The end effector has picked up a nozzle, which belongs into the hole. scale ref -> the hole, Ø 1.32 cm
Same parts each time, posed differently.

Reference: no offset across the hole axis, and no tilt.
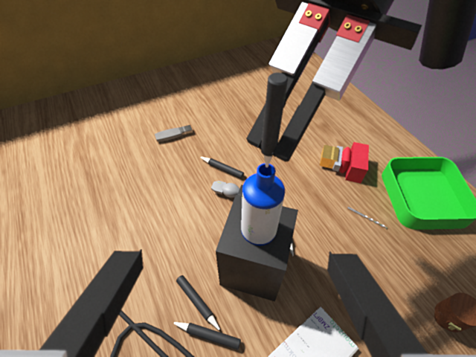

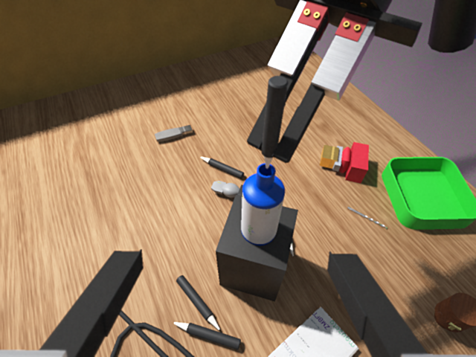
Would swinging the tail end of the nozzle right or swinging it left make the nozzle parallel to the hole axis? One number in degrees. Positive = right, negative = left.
0
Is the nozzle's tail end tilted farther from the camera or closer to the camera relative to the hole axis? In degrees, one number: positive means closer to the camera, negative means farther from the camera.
0
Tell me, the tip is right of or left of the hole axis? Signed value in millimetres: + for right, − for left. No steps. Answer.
+0.4
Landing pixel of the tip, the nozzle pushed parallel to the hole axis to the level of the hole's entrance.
(266, 169)
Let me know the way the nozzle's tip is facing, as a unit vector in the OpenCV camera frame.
[-0.01, 0.60, 0.80]

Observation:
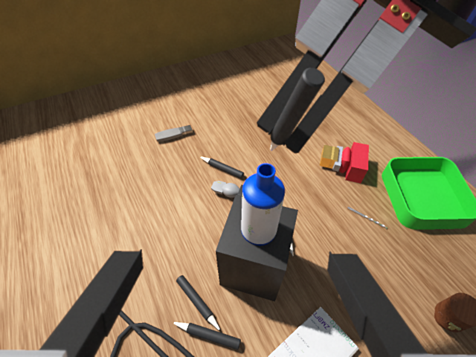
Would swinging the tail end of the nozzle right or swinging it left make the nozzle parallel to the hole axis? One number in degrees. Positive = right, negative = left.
-12
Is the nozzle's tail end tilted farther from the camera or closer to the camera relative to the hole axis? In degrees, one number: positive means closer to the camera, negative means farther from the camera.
+14
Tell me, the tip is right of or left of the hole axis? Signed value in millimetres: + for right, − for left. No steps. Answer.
+1.9
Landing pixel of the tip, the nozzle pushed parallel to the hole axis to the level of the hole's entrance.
(268, 170)
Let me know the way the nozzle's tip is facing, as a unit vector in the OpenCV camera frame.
[-0.17, 0.36, 0.92]

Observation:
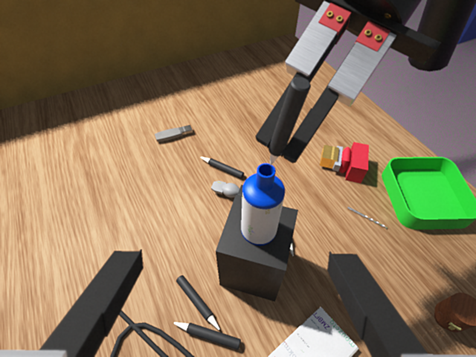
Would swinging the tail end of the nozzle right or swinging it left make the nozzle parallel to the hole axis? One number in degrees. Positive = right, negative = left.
-8
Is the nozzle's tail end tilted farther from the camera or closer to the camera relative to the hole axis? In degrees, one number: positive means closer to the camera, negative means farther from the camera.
+3
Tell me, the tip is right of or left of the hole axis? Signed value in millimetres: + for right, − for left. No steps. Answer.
+3.2
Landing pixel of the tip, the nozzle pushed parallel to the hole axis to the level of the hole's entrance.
(270, 168)
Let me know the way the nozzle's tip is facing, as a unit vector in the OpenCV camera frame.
[-0.13, 0.53, 0.84]

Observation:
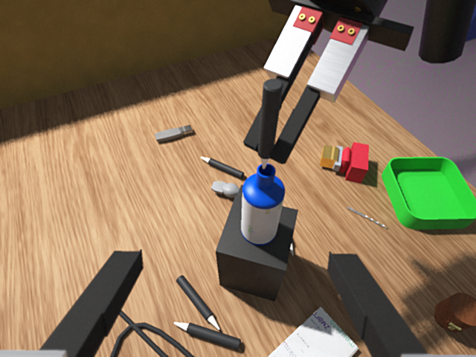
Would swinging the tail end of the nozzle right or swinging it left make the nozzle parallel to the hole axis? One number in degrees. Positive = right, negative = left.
0
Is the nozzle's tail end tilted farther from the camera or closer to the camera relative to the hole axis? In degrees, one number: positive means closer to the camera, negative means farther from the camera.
+2
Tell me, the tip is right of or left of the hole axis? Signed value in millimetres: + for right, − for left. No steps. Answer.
-2.3
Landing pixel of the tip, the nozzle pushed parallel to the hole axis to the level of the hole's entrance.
(263, 168)
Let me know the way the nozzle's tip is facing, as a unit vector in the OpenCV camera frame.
[0.00, 0.58, 0.81]

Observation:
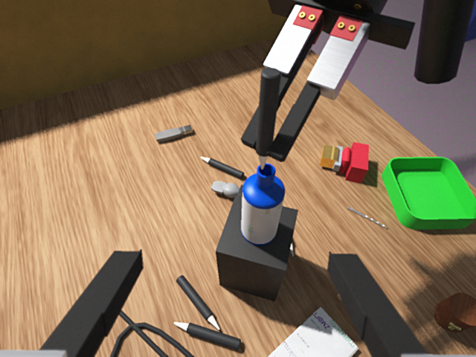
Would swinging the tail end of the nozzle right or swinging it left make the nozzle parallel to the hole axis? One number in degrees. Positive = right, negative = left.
+1
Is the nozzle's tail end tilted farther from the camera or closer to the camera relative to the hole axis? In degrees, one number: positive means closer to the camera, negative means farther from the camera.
-4
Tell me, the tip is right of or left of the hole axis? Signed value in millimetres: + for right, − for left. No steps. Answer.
-3.7
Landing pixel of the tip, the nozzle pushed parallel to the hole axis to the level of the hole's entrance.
(261, 175)
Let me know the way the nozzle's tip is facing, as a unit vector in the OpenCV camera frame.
[-0.01, 0.66, 0.75]

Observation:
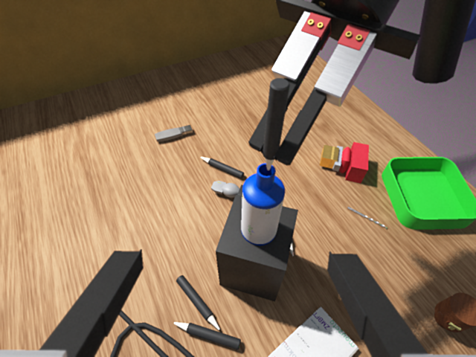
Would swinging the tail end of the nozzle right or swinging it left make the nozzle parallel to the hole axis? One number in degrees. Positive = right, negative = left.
0
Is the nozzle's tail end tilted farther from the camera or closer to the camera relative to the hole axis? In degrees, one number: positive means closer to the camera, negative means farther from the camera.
0
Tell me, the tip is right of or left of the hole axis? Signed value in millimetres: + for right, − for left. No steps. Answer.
+1.7
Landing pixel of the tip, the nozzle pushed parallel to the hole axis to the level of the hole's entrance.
(268, 170)
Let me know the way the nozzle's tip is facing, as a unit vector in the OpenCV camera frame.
[-0.01, 0.60, 0.80]

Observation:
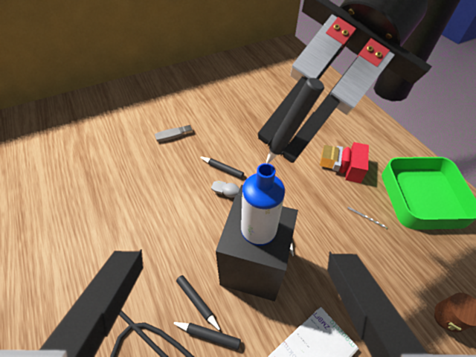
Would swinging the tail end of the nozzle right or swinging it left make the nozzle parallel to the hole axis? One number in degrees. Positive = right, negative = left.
-17
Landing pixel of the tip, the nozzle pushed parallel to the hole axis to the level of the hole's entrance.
(266, 165)
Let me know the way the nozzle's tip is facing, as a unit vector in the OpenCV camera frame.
[-0.29, 0.55, 0.78]
